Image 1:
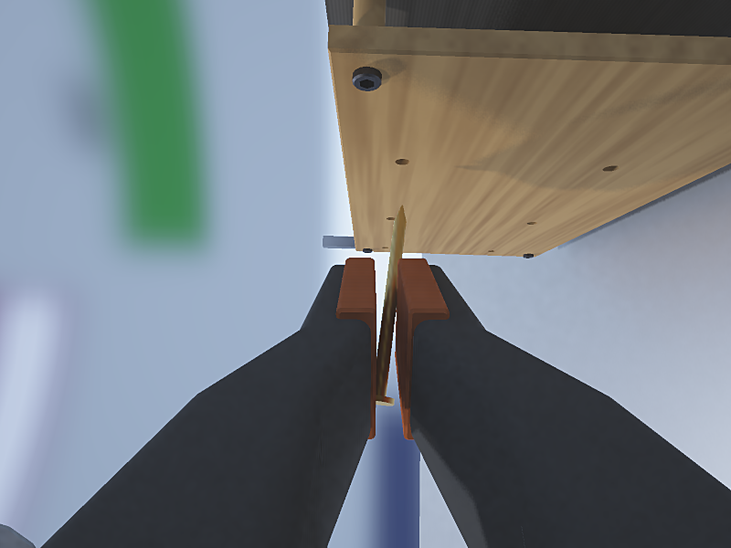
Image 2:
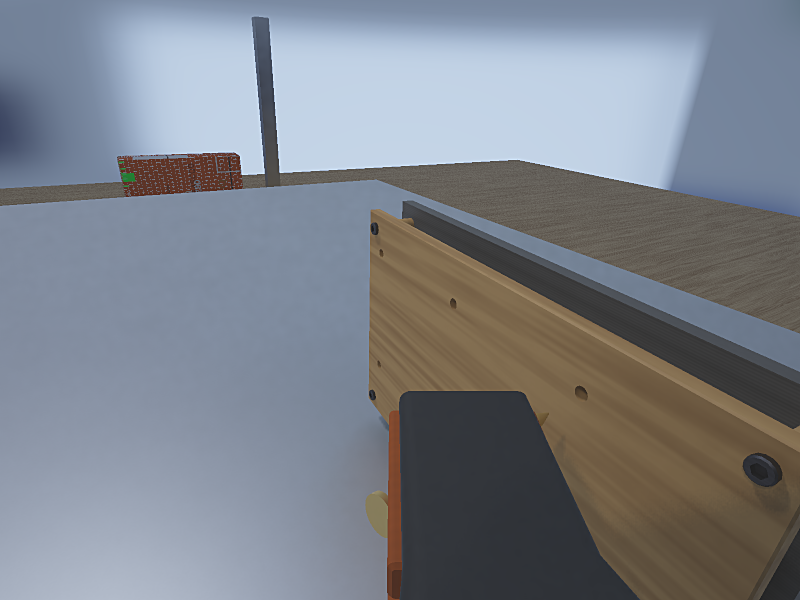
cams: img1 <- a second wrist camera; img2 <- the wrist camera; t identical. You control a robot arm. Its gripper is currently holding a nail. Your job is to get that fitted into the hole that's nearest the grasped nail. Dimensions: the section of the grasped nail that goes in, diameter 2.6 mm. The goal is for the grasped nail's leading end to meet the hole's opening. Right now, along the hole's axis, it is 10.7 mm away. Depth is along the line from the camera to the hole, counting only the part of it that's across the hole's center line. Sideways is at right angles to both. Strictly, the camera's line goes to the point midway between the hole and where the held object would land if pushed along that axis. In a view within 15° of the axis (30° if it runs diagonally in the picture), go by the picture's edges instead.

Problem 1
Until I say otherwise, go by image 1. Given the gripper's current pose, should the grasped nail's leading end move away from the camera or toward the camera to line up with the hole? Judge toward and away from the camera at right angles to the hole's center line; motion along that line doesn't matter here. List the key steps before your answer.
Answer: Image 1: tip at (402, 205), hole at (402, 161)
Image 2: tip at (548, 413), hole at (581, 393)
Let g be the gap along the axis, d the offset away from image 1's camera, and s the offset to the right in image 1
s ≈ 0.1 mm
In image 1 it looks 9.1 mm out along the axis: 0.92 g + 0.39 d = 9.1
In image 2 it looks 1.4 mm across the axis (down is positive): -0.68 d + 0.74 s = 1.4
Solving: g = 10.7 mm, d = -1.9 mm
So: away
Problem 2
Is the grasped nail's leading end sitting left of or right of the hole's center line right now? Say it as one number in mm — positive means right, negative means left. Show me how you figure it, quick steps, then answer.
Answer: Tip at (402, 205), hole at (402, 161)
Gap along the axis ≈ 10.7 mm
Pushed straight in, it lands at (403, 158)
Its miss has a component of 0.7 px right
Scale that way ≈ 4.53 px/mm
Offset = 0.7 / 4.53 = 0.2 mm
So: 0.2
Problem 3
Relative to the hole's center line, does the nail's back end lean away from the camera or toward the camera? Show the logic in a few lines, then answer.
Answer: If it were straight, the nail would be seen about 73° from end-on
It's seen about 58° from end-on
Its back end leans 73 - 58 = 15° toward the camera, so its tip points away from the camera
So: toward
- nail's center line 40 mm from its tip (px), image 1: (379, 393)
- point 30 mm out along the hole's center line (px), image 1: (399, 295)
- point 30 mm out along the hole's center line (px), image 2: (456, 436)
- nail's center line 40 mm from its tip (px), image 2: (389, 509)
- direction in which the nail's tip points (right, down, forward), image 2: [0.73, -0.17, 0.67]
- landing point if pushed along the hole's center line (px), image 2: (588, 399)
